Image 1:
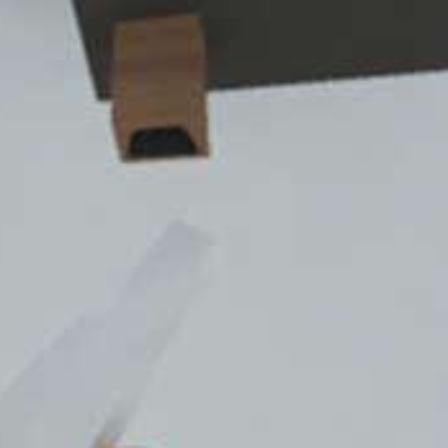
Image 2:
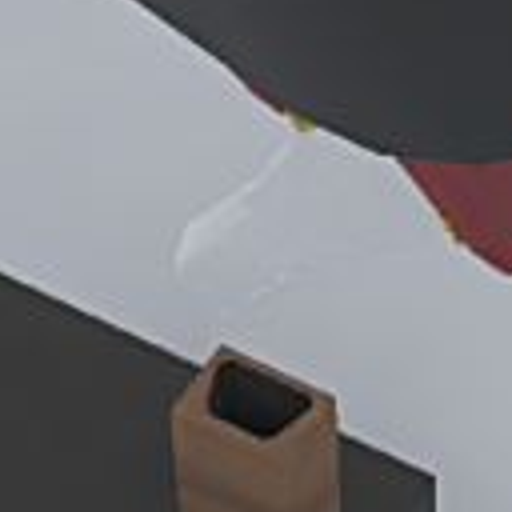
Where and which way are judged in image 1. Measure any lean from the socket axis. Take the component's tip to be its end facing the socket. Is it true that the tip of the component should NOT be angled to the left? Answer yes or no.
no
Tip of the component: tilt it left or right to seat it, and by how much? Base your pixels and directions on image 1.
Left by 32.9°
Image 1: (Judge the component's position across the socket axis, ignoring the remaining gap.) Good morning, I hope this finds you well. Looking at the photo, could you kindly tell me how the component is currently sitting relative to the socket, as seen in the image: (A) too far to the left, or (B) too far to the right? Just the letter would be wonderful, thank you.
B
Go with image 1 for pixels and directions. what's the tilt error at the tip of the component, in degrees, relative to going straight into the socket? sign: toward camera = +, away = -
+3.9°
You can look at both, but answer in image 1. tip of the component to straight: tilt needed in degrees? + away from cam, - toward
+3.9°
